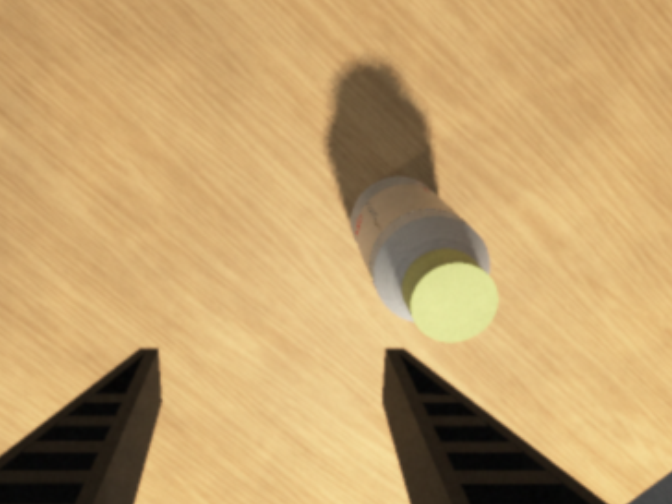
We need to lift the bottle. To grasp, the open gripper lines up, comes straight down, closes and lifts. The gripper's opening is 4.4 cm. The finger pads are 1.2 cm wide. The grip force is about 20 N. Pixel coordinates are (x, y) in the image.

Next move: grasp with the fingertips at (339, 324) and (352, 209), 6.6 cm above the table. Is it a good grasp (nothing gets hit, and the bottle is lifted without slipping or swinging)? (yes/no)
no
